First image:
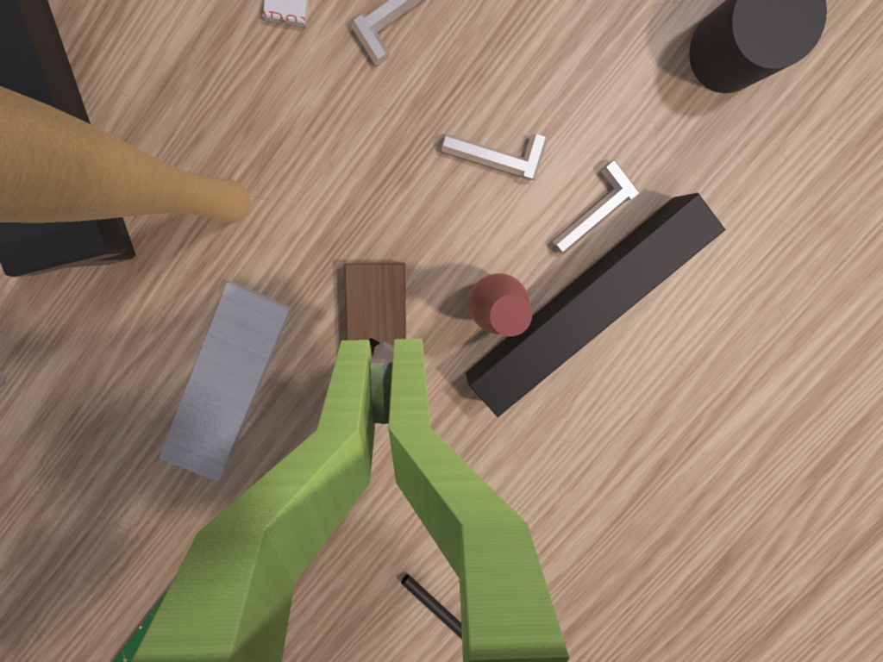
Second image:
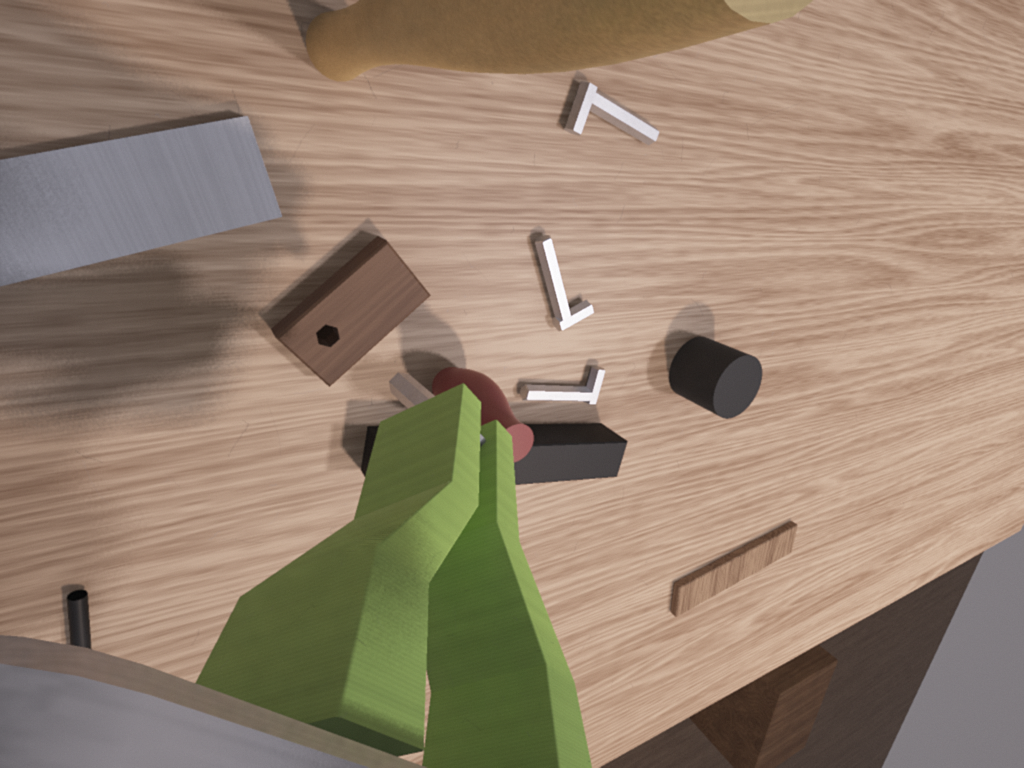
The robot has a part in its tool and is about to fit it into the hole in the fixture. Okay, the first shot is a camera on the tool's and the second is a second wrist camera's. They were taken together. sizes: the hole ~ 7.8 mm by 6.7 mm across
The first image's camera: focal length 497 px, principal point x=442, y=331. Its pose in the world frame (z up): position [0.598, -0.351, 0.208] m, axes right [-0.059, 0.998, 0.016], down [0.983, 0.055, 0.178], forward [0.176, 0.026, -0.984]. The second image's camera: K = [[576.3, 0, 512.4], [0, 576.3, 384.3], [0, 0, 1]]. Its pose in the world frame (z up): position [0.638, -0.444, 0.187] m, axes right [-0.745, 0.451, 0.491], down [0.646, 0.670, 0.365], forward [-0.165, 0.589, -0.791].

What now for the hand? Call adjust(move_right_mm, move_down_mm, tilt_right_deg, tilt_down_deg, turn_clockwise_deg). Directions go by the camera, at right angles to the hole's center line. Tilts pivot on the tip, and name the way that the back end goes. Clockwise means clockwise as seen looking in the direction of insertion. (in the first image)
adjust(-8.9, 6.2, -5, 3, 1)
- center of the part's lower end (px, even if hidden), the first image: x=384, y=351
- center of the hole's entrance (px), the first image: x=371, y=347
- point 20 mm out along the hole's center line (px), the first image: x=364, y=358
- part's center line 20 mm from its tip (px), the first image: x=383, y=362
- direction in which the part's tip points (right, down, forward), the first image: [-0.10, -0.13, 0.99]
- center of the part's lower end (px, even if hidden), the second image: x=399, y=382
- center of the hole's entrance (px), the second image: x=328, y=335
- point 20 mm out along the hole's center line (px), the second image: x=344, y=356
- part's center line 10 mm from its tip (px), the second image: x=415, y=397
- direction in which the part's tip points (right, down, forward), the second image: [-0.57, -0.38, 0.73]
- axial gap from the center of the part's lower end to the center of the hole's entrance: 37 mm
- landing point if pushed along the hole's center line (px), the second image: x=361, y=341
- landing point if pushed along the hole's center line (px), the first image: x=393, y=331
